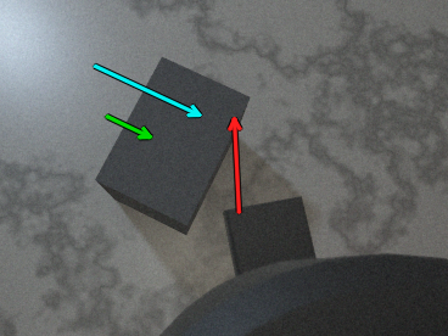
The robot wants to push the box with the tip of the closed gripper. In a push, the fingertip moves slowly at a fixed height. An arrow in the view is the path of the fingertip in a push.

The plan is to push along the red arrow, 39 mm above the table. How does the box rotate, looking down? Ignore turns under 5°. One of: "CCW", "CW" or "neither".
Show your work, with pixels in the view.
The push goes from (239, 212) to (234, 119).
In the view, it goes mostly up.
The center of mass is at (175, 154).
The push's line passes right of the center of mass.
Pushing up, right of the center of mass, turns it counterclockwise.
Answer: CCW
